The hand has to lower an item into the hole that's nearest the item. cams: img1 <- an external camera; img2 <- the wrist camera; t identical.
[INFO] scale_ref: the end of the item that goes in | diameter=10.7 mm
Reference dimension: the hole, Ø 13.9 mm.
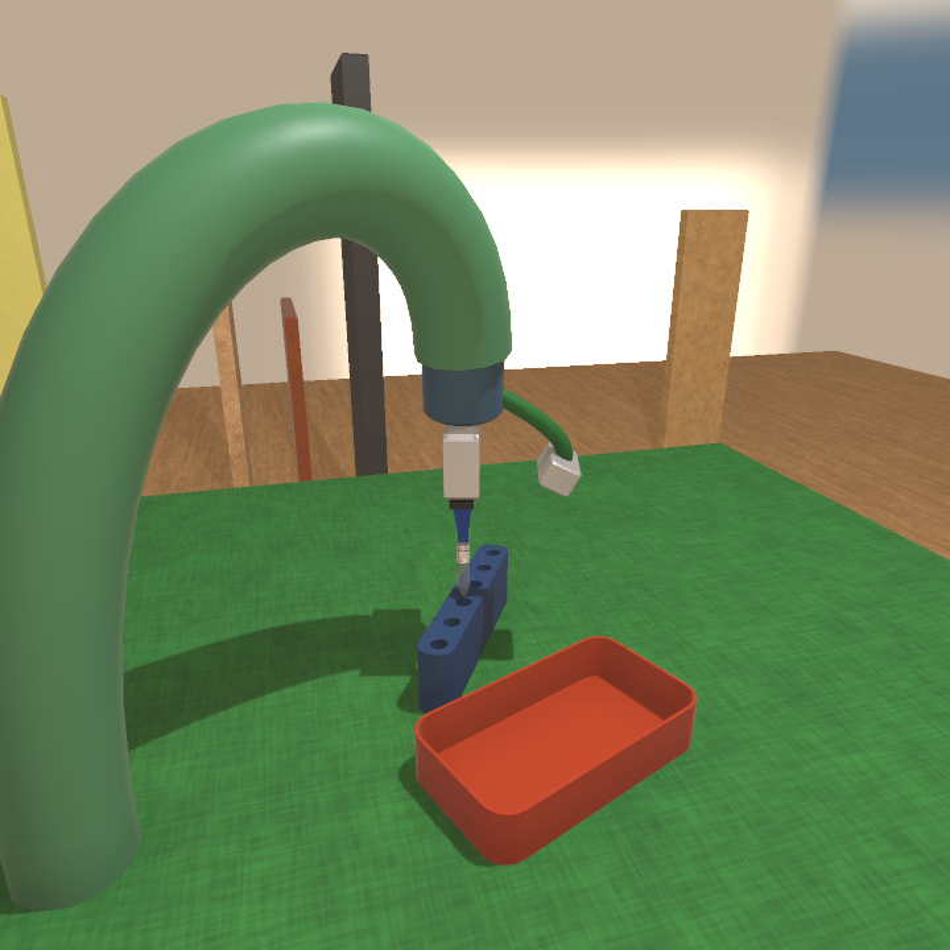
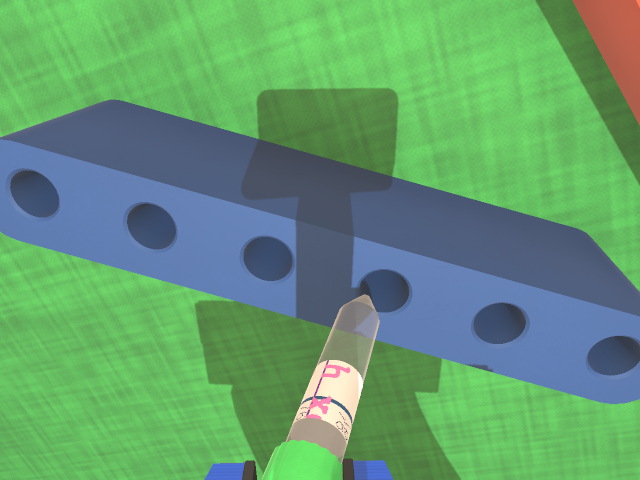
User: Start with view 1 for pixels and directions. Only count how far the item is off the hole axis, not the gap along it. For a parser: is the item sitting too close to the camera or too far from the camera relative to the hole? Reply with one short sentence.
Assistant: It is too far from the camera.
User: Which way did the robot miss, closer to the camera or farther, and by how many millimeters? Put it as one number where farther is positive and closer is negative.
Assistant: +4.9 mm
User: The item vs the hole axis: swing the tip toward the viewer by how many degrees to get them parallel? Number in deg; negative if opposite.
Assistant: -8.7
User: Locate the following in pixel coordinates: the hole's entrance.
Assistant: (463, 601)
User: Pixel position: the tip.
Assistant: (463, 595)
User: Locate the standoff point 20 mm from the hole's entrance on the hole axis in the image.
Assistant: (463, 581)
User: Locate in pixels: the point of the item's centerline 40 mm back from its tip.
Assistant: (463, 552)
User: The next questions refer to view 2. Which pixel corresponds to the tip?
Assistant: (365, 298)
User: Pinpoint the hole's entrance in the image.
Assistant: (383, 293)
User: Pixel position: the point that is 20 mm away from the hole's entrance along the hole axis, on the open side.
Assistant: (384, 339)
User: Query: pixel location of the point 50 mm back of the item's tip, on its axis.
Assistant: (314, 450)
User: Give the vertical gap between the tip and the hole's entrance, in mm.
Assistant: 3.1 mm
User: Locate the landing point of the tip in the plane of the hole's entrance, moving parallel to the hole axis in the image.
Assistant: (365, 292)
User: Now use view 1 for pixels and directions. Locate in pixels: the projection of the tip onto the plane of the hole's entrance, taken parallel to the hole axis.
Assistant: (463, 598)
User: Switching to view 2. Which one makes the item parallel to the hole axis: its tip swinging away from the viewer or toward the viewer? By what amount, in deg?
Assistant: Away, 0.2°
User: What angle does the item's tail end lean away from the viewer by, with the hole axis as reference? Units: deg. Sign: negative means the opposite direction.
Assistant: +0.2
